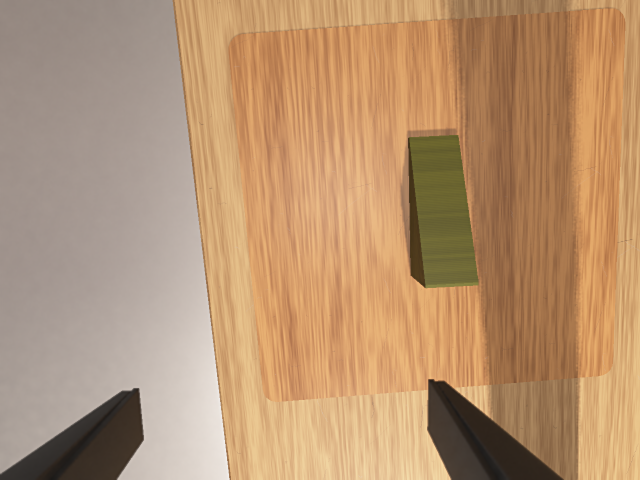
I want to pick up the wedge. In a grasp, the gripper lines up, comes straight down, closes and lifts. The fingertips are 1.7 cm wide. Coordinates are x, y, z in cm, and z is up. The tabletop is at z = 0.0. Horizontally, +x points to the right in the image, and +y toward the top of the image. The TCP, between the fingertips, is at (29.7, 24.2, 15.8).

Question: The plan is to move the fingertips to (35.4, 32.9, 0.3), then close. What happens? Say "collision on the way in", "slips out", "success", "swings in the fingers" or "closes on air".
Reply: collision on the way in

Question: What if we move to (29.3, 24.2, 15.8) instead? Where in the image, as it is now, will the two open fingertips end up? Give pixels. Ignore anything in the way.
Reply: (129, 412) and (414, 402)
